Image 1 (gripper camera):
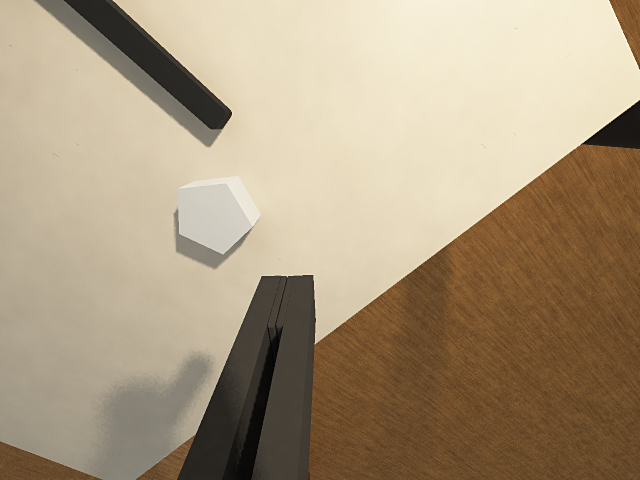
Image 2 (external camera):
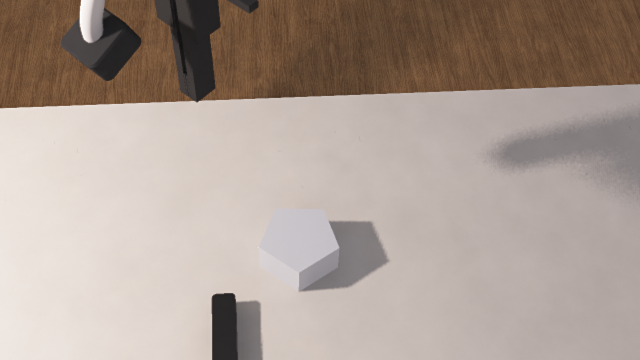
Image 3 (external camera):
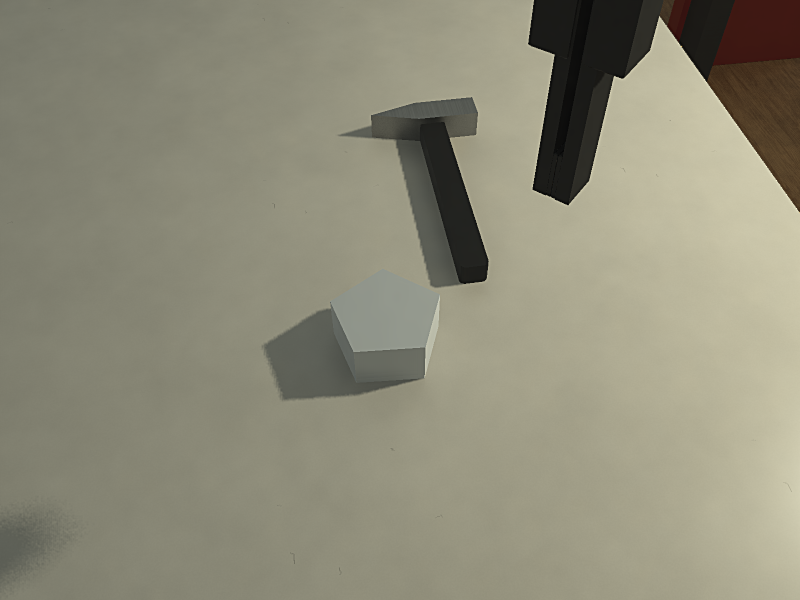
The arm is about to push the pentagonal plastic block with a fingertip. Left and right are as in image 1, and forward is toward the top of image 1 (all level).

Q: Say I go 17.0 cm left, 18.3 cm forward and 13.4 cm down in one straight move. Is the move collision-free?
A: Yes
